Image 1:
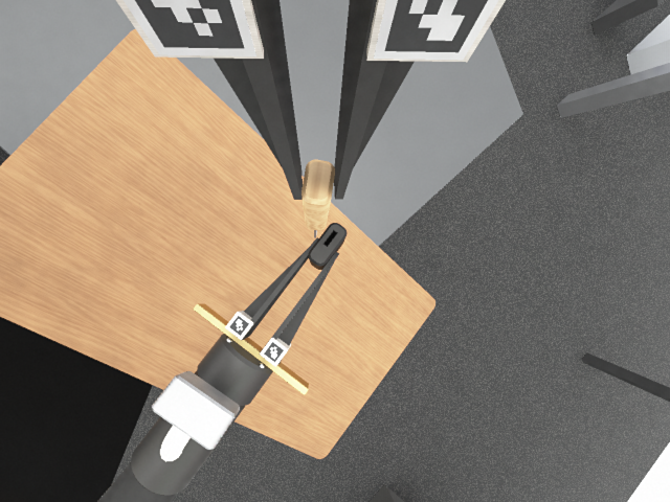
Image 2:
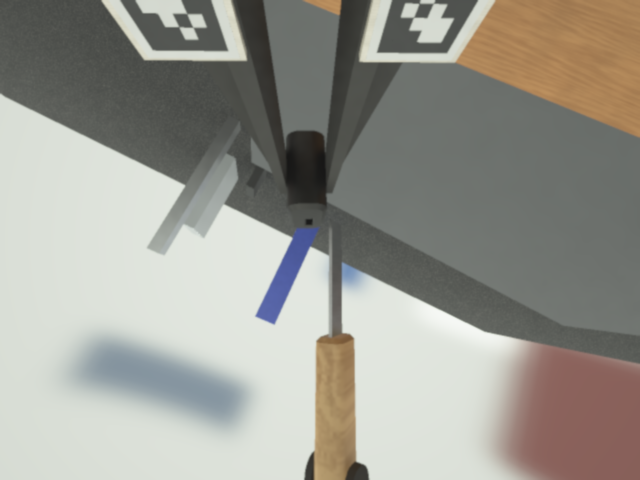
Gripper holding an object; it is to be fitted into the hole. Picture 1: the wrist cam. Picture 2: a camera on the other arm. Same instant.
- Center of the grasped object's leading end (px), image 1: [316, 231]
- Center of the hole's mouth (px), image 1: [330, 238]
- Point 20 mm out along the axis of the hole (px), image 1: [331, 233]
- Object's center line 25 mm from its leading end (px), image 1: [316, 225]
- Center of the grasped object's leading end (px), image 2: [335, 222]
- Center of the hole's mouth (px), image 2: [309, 222]
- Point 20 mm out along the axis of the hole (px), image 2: [309, 260]
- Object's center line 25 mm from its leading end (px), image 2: [335, 270]
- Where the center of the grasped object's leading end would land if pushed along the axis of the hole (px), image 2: [335, 220]
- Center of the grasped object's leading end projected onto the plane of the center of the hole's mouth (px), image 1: [316, 231]
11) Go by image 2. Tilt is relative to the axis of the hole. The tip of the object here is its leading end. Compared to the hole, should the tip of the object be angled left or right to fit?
Left.
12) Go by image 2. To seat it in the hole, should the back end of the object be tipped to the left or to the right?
right
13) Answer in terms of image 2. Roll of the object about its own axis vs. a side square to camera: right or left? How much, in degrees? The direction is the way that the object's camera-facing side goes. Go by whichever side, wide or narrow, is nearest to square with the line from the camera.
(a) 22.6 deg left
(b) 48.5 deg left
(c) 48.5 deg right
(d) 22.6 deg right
a
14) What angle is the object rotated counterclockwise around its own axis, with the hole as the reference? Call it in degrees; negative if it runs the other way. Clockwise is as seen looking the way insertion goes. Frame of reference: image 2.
28.2
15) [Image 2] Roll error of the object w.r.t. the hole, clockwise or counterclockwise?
Counterclockwise
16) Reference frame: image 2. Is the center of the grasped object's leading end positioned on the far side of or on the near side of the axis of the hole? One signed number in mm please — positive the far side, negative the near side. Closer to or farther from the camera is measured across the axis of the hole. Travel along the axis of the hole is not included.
-2.0
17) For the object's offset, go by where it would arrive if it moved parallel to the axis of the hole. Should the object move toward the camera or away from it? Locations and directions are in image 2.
away
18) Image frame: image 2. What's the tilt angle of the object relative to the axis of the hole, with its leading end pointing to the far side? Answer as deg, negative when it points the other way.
0.6
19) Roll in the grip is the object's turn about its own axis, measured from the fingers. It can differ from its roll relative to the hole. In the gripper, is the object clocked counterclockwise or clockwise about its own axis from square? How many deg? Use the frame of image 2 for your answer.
9.7 deg clockwise
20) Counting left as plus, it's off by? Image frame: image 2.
-13.7 mm
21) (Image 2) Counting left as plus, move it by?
13.7 mm
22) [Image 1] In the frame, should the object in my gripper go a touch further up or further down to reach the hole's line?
down
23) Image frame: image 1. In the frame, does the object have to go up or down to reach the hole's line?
It has to go down in the frame.
